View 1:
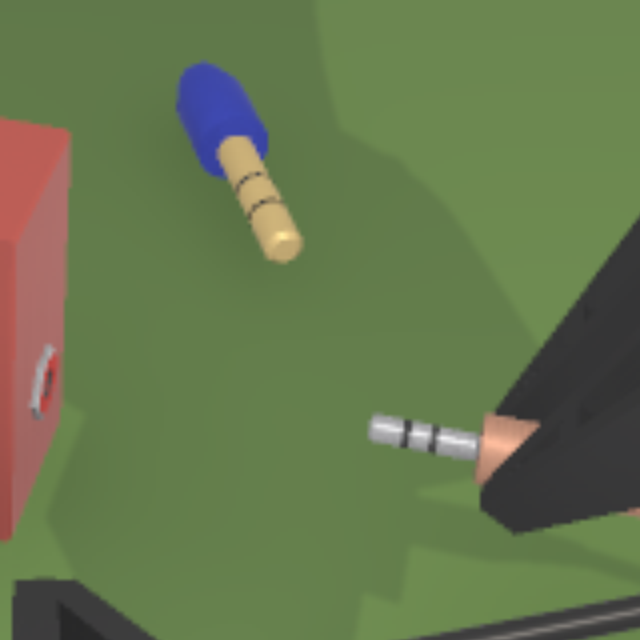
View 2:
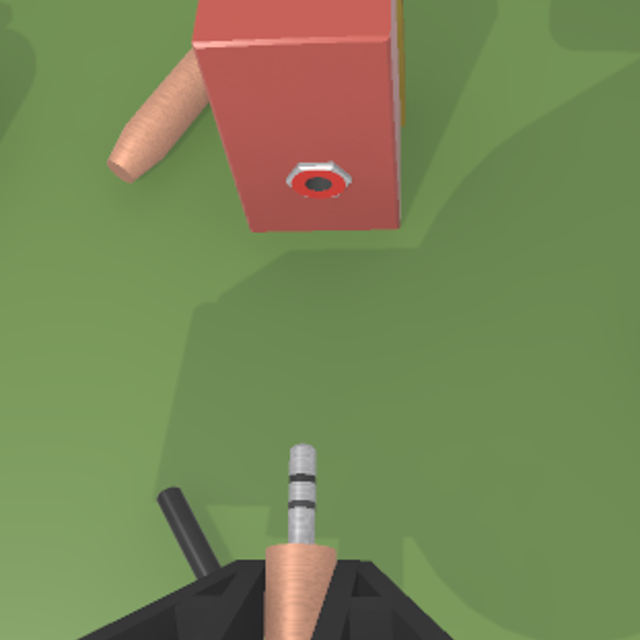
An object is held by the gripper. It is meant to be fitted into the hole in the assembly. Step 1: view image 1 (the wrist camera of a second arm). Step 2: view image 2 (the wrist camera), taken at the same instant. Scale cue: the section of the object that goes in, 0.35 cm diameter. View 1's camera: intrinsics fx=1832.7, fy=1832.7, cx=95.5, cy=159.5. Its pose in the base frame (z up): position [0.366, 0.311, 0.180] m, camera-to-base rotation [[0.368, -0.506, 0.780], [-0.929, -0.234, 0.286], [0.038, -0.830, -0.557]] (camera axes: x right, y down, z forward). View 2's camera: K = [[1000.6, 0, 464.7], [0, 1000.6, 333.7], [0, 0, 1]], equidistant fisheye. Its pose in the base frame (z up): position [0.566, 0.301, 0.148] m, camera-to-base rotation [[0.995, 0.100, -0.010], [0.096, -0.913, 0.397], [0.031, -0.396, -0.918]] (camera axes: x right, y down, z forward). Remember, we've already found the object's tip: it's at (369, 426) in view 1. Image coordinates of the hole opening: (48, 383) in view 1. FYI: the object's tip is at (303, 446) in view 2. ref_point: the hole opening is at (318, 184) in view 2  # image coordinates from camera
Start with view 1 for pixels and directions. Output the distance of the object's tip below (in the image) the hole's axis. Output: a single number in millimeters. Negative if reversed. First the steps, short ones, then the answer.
Leading end at (369, 426), hole at (48, 383)
Gap along the axis ≈ 42.8 mm
Pushed straight in, it lands at (48, 363)
Its miss has a component of 19.9 px toward the top of the picture
Scale that way ≈ 7.55 px/mm
Offset = 19.9 / 7.55 = 2.6 mm
Answer: -2.6

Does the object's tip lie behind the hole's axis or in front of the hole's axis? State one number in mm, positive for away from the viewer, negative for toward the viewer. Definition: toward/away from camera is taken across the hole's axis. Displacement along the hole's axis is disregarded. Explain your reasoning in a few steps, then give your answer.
View 1: leading end at (369, 426), hole at (48, 383)
View 2: leading end at (303, 446), hole at (318, 184)
Let g be the gap along the axis, d the offset away from view 1's camera, and s the offset downward in view 1
s ≈ -2.6 mm
In view 1 it looks 41.5 mm out along the axis: 0.98 g + 0.19 d = 41.5
In view 2 it looks -0.7 mm across the axis (right is positive): 0.83 d - 0.56 s = -0.7
Solving: g = 42.9 mm, d = -2.6 mm
Answer: -2.6
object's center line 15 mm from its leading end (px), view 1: (487, 449)
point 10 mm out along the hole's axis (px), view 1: (121, 397)
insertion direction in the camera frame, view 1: [-0.97, -0.17, 0.19]
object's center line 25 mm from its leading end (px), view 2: (300, 635)
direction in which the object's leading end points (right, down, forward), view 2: [-0.03, -0.92, 0.40]
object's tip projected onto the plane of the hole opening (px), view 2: (314, 170)
